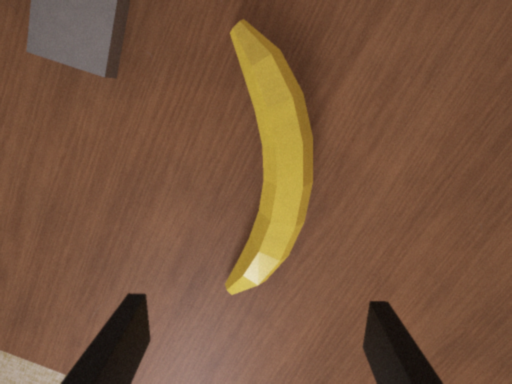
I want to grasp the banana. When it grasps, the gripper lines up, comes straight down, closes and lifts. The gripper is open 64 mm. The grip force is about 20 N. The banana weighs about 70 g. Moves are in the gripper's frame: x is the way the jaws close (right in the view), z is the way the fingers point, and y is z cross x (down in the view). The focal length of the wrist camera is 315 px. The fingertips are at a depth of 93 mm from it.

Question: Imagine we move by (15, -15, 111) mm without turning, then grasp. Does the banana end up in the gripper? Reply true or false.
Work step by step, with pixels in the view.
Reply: Open fingertips: (232, 175) and (336, 178)
Their height above the table: 6 mm
Way in: clear.
The fingers overlap it by 19 mm from their tips.
Width at the pads: 29 mm
Once gripped, the pads press on it head-on.
Weight: about 70 g
Center of mass: (274, 179), 8 mm horizontally from the middle of where it's gripped
The pads can hold that.
Answer: true

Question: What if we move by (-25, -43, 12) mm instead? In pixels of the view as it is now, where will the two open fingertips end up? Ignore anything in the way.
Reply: (64, 163) and (285, 169)

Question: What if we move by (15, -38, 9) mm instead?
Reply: (200, 186) and (424, 192)

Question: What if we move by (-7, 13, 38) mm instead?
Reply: (164, 283) and (316, 287)

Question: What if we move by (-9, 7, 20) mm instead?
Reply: (145, 294) and (322, 300)

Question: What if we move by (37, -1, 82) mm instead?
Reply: (267, 215) and (386, 218)

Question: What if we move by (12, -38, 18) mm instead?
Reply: (197, 179) and (401, 185)

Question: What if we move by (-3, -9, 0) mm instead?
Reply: (136, 291) and (360, 298)
